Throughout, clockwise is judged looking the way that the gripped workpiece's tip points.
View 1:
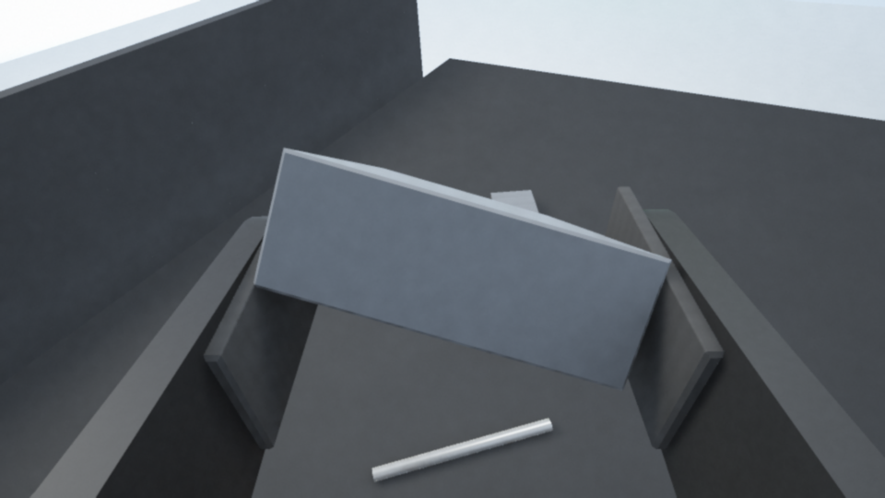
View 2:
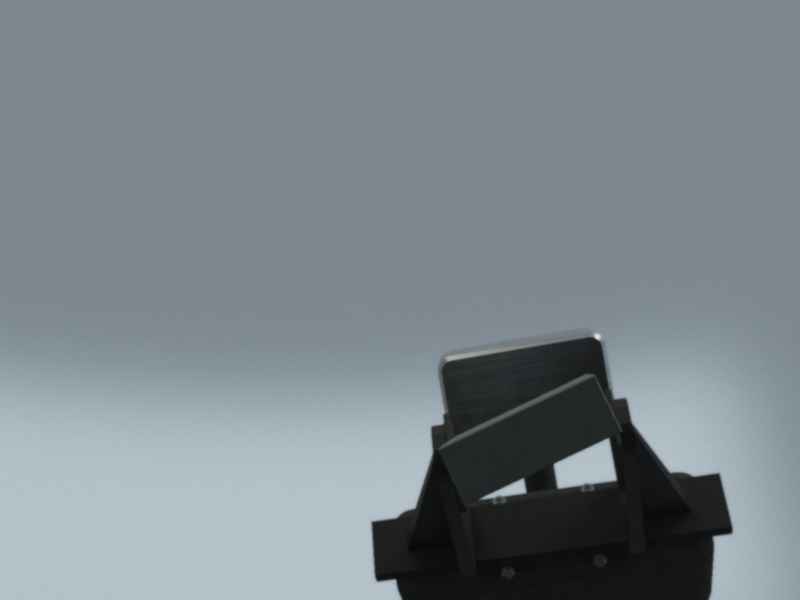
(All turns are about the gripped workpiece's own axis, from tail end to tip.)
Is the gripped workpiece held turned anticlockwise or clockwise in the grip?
Clockwise
